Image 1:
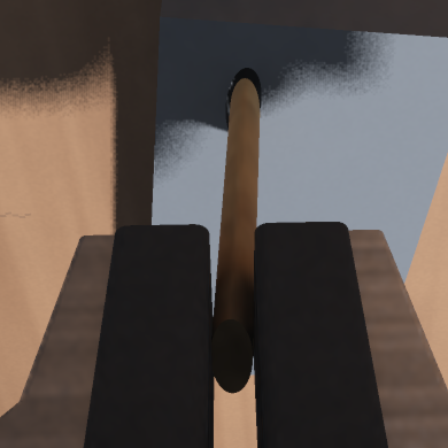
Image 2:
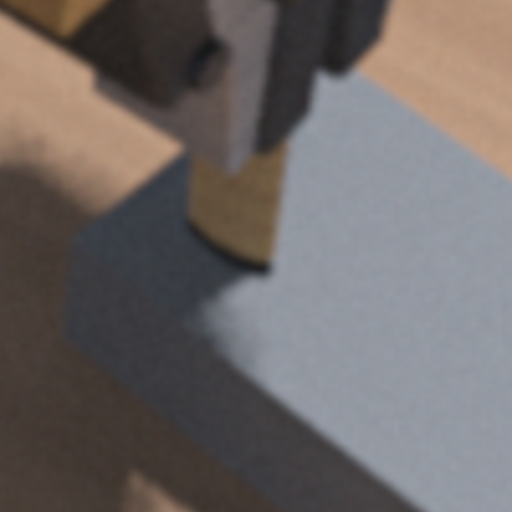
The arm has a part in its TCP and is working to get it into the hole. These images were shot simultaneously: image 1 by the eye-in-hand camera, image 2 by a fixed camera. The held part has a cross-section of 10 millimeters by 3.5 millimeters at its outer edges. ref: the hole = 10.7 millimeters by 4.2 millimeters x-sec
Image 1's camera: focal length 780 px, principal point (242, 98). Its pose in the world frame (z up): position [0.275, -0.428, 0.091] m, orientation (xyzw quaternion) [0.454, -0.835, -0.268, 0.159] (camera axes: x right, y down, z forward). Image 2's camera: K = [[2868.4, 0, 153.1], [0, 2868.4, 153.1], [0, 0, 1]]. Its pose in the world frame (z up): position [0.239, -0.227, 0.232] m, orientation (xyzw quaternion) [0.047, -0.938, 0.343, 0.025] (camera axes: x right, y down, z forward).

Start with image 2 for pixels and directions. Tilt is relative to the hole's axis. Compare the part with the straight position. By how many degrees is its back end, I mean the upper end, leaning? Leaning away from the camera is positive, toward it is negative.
-3°
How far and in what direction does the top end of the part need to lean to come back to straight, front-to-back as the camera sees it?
3° away from the camera
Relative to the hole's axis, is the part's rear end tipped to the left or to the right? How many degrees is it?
2° left
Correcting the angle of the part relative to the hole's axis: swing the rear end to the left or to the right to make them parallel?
right
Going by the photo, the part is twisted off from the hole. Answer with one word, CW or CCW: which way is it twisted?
CCW
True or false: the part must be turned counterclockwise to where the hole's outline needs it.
False
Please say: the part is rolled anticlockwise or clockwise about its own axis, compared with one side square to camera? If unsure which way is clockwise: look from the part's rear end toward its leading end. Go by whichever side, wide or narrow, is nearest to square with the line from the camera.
clockwise
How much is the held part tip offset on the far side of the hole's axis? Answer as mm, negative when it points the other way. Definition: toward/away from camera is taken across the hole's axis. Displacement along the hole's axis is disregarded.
+0.2
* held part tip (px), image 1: (244, 113)
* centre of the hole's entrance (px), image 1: (243, 104)
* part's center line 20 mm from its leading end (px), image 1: (238, 238)
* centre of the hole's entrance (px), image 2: (229, 244)
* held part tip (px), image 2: (231, 231)
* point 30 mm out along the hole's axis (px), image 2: (263, 35)
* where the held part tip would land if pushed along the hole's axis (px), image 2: (229, 243)
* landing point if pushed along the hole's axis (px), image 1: (244, 104)
